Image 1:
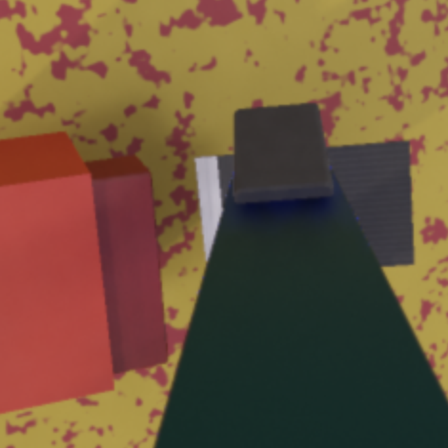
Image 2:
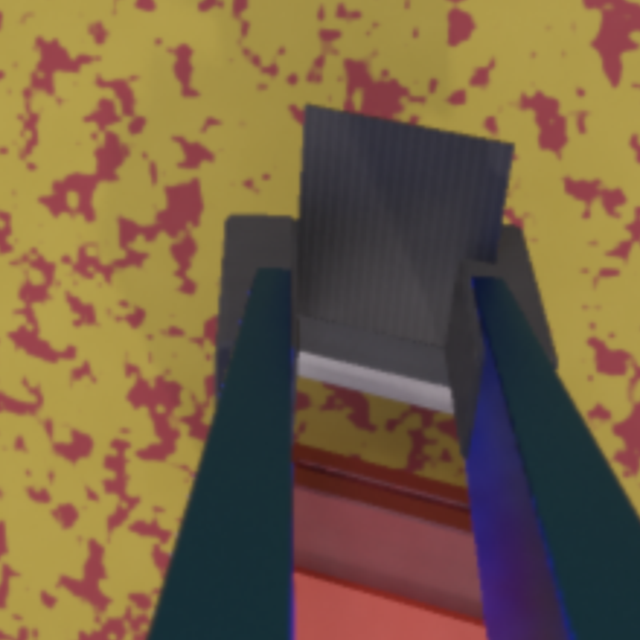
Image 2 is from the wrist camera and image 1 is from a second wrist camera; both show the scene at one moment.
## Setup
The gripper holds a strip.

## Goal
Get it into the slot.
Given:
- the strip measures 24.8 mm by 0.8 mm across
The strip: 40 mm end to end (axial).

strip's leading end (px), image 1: (202,219)
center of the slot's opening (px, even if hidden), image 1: (152,258)
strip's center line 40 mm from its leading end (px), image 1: (411,203)
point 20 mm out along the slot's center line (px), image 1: (253,240)
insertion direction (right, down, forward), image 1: [-0.96, 0.14, -0.25]
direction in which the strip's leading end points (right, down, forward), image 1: [-0.99, 0.08, 0.07]
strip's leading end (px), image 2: (378,393)
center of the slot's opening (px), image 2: (393,488)
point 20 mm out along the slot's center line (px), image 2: (422,345)
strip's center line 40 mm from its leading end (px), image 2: (407,124)
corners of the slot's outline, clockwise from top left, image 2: (298,459), (493,512), (491,519), (295,465)
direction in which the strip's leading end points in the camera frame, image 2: [-0.04, 0.84, 0.54]
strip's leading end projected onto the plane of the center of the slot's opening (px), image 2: (363,469)
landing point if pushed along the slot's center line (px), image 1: (146,228)
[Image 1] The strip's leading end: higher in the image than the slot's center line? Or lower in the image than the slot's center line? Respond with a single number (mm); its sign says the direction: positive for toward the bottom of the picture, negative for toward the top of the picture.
-5.7
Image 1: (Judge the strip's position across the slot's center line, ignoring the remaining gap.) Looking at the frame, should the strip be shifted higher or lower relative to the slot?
Lower
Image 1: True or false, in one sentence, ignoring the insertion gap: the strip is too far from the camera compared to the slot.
True, it is too far from the camera.
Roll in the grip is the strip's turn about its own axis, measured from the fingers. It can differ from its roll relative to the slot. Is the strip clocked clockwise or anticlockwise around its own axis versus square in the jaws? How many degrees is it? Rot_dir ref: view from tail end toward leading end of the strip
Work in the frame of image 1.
clockwise, 18°
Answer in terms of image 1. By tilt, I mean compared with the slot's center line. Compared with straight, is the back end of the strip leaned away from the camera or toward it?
Toward the camera
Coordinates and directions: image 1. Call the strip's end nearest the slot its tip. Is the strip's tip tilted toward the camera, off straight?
No.
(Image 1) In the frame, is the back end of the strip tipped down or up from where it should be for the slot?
down
